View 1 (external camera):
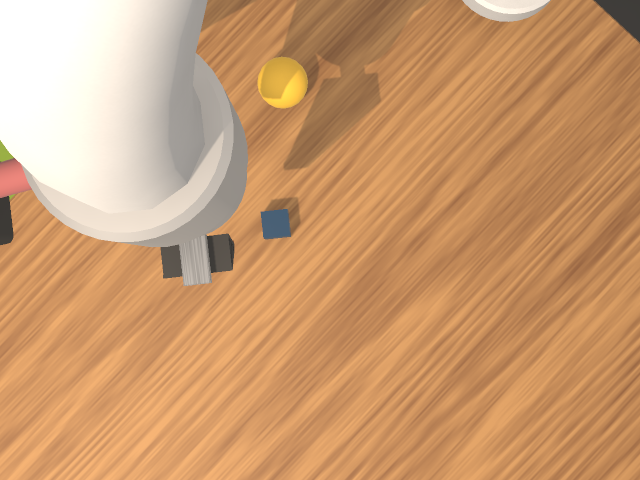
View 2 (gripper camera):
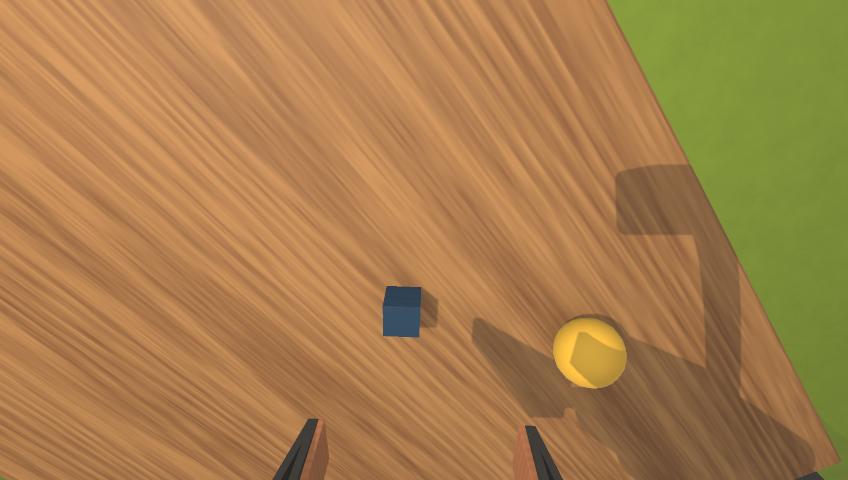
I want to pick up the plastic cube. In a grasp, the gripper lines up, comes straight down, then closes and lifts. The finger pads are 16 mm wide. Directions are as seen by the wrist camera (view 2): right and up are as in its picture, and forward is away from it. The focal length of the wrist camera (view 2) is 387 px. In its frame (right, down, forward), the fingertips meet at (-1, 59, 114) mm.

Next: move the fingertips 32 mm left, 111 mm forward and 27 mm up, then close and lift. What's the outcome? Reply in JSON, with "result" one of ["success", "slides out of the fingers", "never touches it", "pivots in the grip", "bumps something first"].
{"result": "bumps something first"}

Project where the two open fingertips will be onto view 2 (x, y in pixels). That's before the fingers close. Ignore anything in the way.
(319, 294) and (414, 297)

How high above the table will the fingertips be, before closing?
6 mm

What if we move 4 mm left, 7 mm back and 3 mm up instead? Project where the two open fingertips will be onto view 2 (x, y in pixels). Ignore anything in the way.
(307, 440) and (508, 447)

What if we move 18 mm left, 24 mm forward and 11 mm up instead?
(293, 372) and (447, 377)

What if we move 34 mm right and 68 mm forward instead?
(436, 364) and (554, 368)

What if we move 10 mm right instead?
(362, 438) and (550, 444)
